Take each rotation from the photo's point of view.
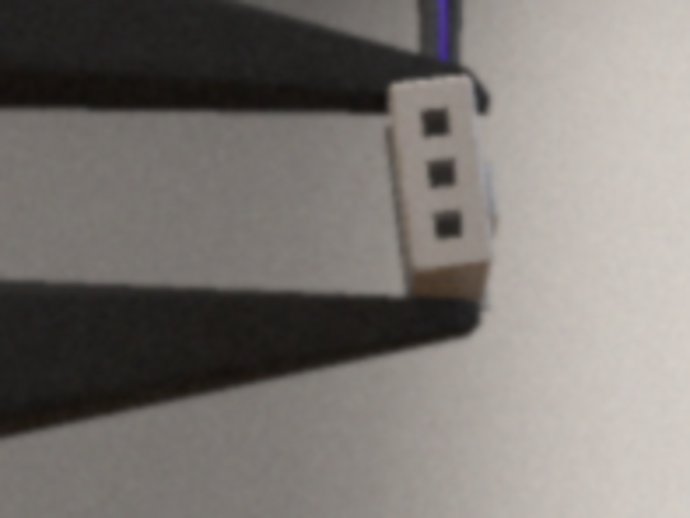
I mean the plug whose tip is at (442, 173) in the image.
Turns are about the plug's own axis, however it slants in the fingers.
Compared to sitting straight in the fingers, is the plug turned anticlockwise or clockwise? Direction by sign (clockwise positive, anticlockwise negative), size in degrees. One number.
-9

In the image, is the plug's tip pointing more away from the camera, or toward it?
toward
